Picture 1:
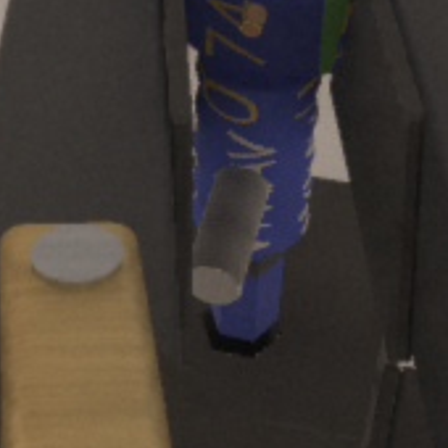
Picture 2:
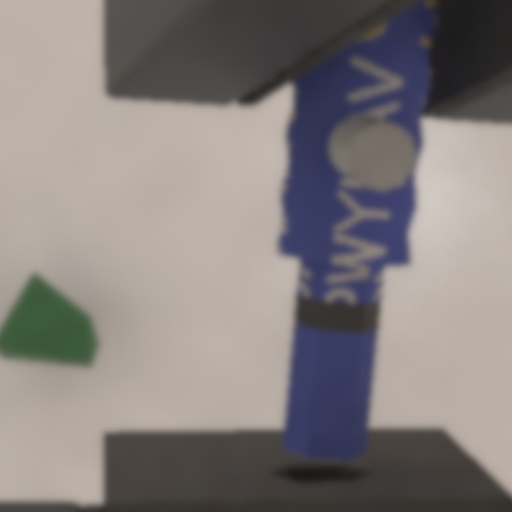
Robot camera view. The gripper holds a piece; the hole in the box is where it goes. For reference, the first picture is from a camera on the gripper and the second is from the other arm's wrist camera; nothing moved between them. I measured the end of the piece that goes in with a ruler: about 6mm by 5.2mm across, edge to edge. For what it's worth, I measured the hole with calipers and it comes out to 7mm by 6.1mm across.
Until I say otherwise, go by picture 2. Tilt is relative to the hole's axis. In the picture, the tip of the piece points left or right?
left
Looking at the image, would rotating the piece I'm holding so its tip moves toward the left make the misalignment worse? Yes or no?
Yes
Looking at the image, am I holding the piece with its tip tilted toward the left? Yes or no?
Yes
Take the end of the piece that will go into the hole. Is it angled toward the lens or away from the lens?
Away from the lens
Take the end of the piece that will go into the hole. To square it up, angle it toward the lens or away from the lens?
Toward the lens
